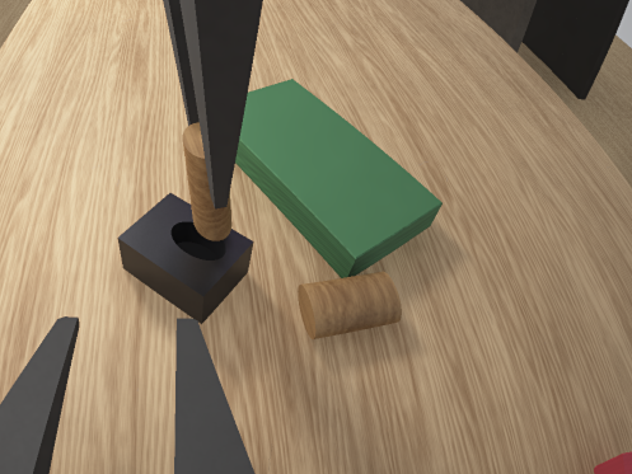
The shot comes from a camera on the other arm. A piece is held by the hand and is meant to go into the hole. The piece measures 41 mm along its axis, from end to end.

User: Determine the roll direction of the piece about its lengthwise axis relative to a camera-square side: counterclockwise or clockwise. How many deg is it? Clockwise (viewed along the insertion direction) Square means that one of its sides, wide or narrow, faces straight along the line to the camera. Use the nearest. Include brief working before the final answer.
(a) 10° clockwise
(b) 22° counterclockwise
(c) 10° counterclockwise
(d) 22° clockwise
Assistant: Across its leading end, its midline runs from (194, 223) to (229, 216)
Square to the camera, that would run from (193, 221) to (230, 218)
So it's rolled about 10° counterclockwise
Answer: c
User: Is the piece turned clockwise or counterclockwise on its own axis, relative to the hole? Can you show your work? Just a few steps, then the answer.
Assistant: Across its leading end, its midline runs from (194, 223) to (229, 216)
Matched to the hole, that would run from (200, 230) to (222, 209)
So it's rolled about 39° clockwise
Answer: Clockwise
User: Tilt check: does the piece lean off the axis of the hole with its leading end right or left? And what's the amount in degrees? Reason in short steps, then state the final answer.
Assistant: Leading end at (212, 219)
10 mm back along its center line: (210, 202)
If it were straight, that would be at (213, 204)
The difference has a component of 2.7 px left
At about 2.41 px/mm, that's 2.7 / 2.41 = 1.1 mm
Its back end leans asin(1.1 / 10) = 6° that way, so its leading end points right
Answer: Right, 6°
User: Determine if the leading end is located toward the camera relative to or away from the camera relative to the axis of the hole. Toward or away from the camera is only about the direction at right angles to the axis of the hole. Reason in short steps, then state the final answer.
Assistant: Leading end at (212, 219), hole at (198, 240)
Gap along the axis ≈ 4.9 mm
Pushed straight in, it lands at (211, 227)
Its miss has a component of 13.8 px away from the camera
Scale that way ≈ 1.79 px/mm
Offset = 13.8 / 1.79 = 7.7 mm
Answer: Away
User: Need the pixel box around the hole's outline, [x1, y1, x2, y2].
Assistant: [171, 221, 225, 260]
